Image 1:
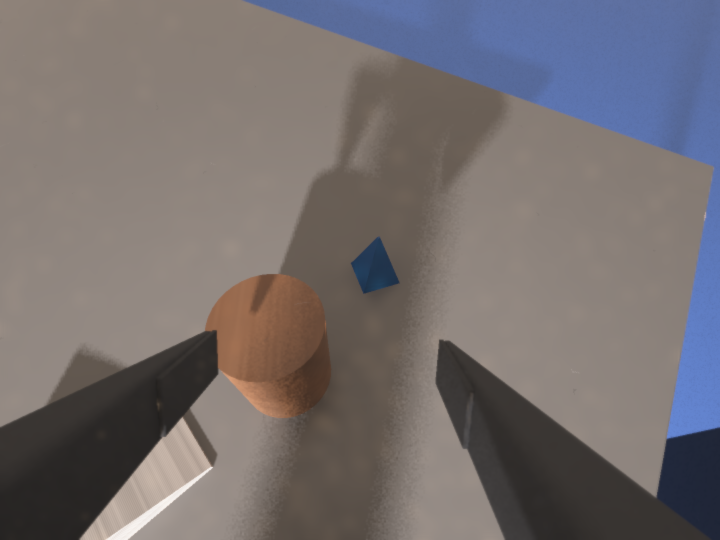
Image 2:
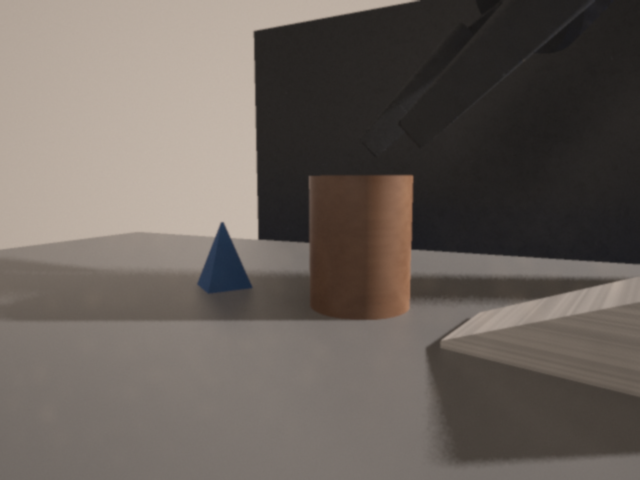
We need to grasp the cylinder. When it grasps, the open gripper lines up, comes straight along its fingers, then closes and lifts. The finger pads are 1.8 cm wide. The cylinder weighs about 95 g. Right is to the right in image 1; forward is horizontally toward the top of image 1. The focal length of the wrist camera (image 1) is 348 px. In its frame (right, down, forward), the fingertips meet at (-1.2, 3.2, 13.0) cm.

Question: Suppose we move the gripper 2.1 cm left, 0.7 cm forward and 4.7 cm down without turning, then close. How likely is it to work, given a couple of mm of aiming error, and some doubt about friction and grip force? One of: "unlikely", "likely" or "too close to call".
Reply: too close to call

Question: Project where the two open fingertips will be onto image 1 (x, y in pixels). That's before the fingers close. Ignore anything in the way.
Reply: (207, 373) and (372, 380)

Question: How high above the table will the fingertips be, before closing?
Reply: 4.2 cm
